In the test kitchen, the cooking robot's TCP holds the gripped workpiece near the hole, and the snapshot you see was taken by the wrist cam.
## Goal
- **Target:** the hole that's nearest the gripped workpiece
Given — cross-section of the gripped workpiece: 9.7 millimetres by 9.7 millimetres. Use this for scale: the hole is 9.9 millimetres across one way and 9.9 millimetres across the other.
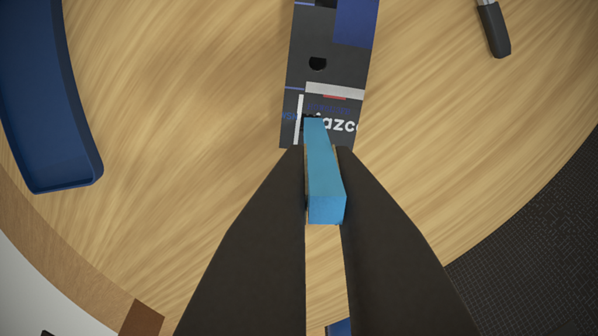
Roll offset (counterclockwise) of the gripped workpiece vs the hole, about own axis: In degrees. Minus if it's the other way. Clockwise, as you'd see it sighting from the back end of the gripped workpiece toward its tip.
5
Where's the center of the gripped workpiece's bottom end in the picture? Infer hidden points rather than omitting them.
(312, 126)
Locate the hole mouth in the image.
(309, 123)
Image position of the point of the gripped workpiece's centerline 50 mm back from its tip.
(320, 170)
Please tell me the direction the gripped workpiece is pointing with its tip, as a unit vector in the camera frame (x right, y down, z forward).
[0.00, -0.46, 0.89]
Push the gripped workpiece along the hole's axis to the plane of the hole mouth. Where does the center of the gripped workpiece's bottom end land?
(312, 125)
